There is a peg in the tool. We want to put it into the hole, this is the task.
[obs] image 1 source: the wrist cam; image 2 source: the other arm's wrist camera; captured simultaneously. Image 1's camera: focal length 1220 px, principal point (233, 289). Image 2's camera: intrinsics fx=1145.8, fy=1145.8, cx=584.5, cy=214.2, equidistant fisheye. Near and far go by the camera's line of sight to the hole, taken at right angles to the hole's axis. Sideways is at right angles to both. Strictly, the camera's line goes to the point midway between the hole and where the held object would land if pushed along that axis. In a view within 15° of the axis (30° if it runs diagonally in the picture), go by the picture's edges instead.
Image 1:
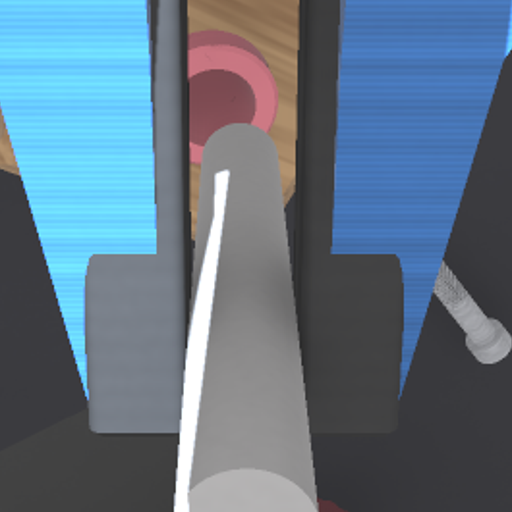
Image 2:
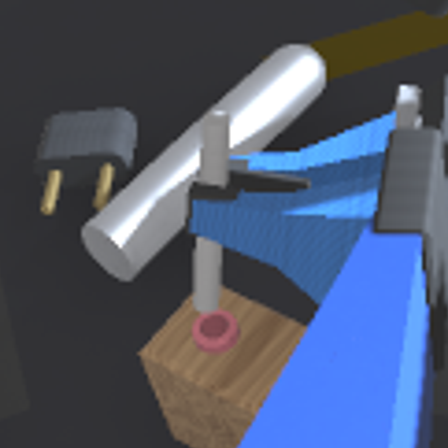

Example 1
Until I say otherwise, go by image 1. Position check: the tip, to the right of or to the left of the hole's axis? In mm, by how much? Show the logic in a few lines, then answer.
Tip at (240, 160), hole at (213, 108)
Gap along the axis ≈ 9.5 mm
Pushed straight in, it lands at (220, 108)
Its miss has a component of 6.6 px to the right
Scale that way ≈ 11.15 px/mm
Offset = 6.6 / 11.15 = 0.6 mm
Answer: 0.6 mm right
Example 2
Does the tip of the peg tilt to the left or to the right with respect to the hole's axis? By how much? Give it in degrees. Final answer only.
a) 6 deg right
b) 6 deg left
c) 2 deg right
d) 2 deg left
a
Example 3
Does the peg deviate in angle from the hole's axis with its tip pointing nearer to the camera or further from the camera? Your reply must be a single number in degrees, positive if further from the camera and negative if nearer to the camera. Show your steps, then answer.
If it were straight, the peg would be seen about 31° from end-on
It's seen about 17° from end-on
Its tail end leans 31 - 17 = 14° nearer to the camera, so its tip points further from the camera
Answer: +14
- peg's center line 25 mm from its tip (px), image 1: (242, 276)
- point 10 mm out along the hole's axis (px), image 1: (233, 162)
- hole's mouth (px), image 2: (214, 326)
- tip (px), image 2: (206, 304)
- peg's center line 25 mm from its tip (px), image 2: (210, 223)
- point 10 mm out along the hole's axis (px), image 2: (206, 301)
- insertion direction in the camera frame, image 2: [-0.05, 0.70, 0.72]
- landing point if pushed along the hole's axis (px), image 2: (213, 328)
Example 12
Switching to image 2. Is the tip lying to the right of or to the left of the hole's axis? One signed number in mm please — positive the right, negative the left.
-0.3
